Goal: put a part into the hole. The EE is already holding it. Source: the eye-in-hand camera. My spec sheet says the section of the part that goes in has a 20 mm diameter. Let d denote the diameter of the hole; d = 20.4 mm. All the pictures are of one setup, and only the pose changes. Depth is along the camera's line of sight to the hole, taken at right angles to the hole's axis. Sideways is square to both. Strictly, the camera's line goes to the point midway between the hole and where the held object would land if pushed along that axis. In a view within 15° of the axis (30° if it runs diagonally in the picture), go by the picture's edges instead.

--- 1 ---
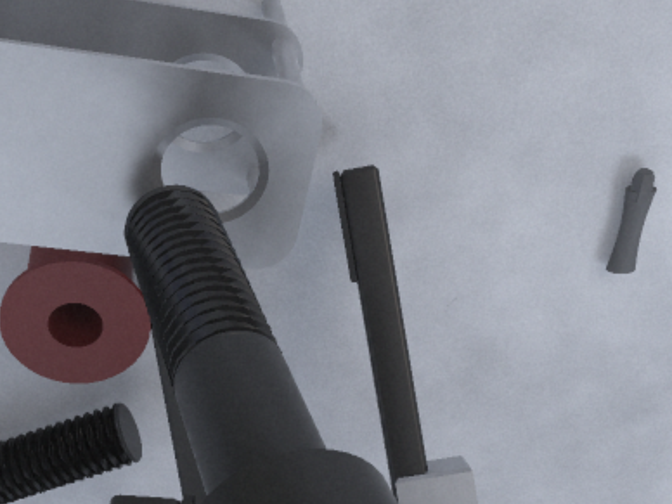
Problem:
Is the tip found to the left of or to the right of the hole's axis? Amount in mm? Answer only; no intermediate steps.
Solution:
8.8 mm left
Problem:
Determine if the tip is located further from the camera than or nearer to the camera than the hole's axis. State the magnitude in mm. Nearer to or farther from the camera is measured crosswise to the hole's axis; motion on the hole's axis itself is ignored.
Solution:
8.0 mm further
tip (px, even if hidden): (170, 225)
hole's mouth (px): (210, 172)

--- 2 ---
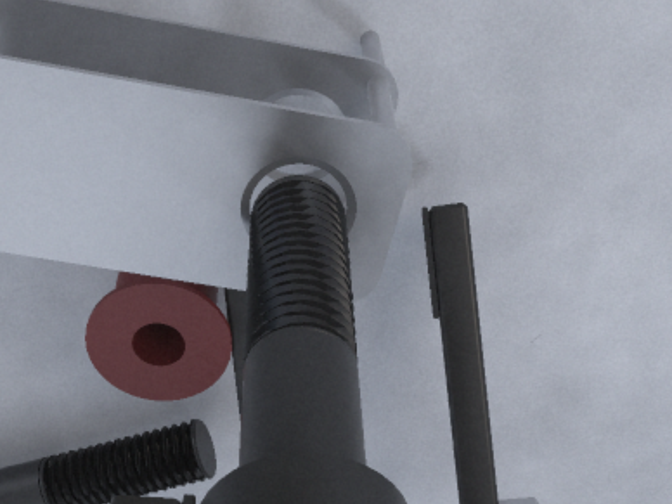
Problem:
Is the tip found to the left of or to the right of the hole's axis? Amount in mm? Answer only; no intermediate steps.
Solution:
0.1 mm left
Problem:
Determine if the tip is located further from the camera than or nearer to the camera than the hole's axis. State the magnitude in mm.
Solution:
0.1 mm nearer
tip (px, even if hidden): (298, 215)
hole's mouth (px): (298, 209)

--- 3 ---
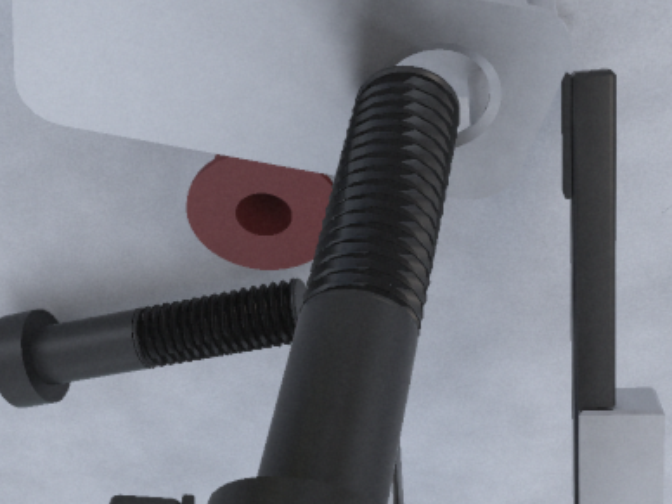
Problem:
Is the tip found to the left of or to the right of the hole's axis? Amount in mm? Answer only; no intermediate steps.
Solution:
4.9 mm left
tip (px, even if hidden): (408, 104)
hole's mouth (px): (434, 99)

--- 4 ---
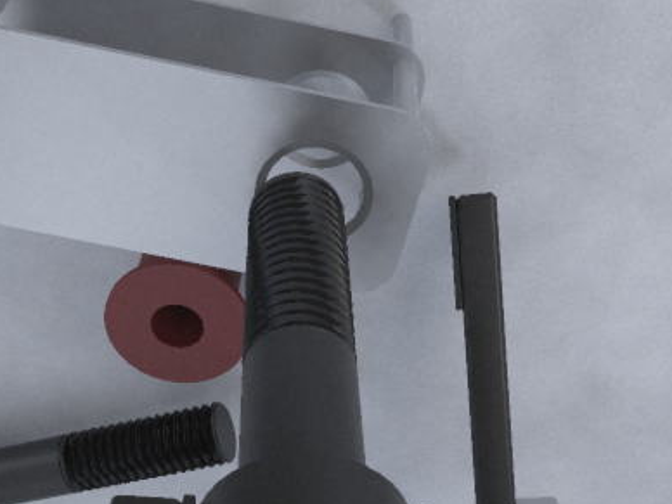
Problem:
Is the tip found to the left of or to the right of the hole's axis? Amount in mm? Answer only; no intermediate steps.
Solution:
3.3 mm left
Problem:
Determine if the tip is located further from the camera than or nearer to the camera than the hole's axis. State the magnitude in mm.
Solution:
4.0 mm further
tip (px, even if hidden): (296, 211)
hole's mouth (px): (313, 194)

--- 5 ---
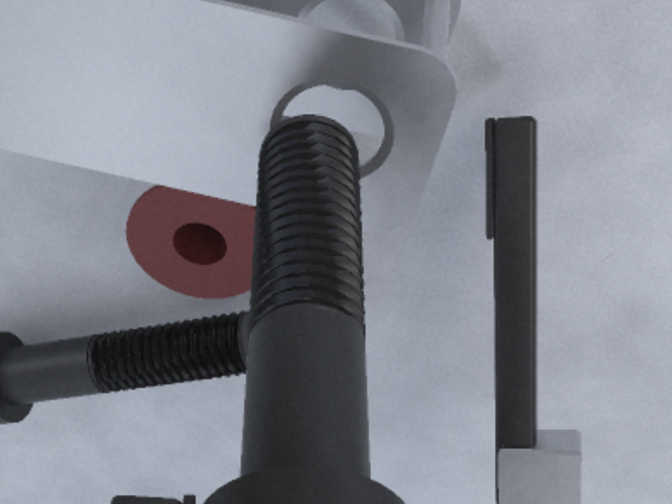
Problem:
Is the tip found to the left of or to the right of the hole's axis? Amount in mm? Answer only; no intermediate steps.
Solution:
3.6 mm left
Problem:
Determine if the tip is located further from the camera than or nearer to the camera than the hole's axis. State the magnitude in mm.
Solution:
4.8 mm further
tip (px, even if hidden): (308, 153)
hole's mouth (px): (331, 133)

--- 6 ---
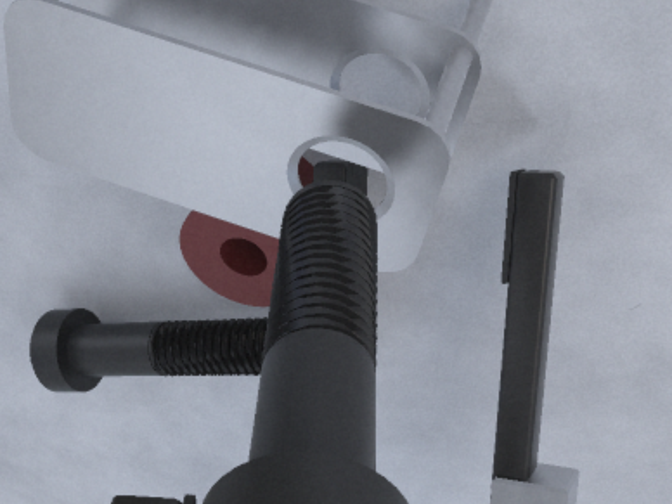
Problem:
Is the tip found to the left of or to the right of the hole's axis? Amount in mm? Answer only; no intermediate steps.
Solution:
1.1 mm right
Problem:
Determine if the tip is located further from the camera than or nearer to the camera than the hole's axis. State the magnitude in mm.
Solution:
1.5 mm nearer
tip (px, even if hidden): (329, 220)
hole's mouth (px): (340, 182)

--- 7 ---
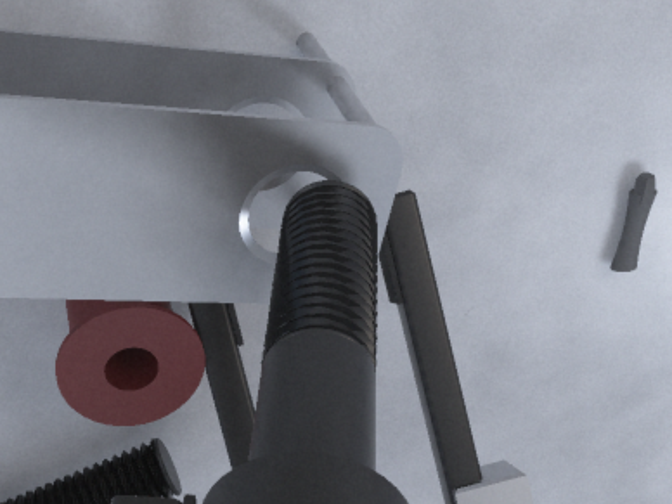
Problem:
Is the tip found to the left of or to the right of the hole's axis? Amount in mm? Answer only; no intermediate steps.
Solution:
5.9 mm right
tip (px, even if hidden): (329, 220)
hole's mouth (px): (295, 216)

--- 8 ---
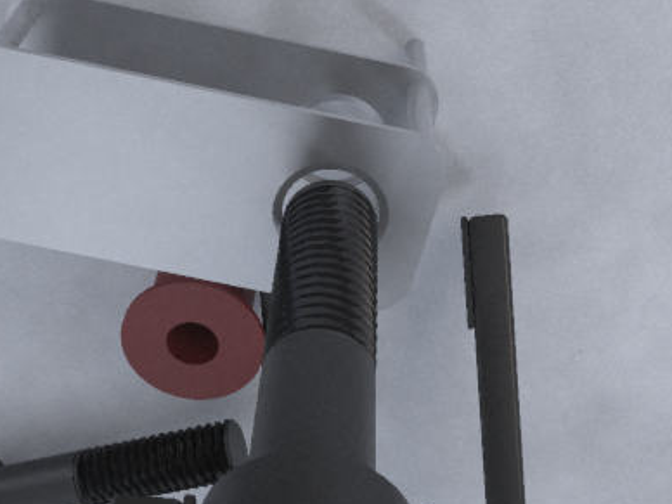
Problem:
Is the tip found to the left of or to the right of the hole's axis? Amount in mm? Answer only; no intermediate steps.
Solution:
0.0 mm
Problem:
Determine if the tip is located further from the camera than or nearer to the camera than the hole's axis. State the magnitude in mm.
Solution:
0.0 mm
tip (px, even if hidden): (329, 220)
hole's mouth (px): (330, 215)
